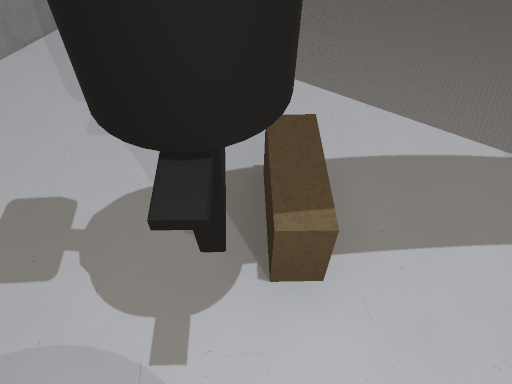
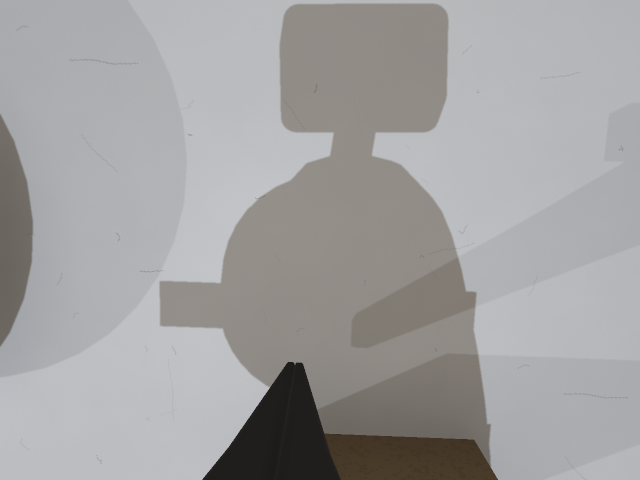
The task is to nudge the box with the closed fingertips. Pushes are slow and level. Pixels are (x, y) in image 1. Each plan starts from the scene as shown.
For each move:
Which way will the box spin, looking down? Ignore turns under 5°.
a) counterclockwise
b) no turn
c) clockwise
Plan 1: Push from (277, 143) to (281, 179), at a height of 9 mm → b
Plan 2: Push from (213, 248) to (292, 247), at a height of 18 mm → a
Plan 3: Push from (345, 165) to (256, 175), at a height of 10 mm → a
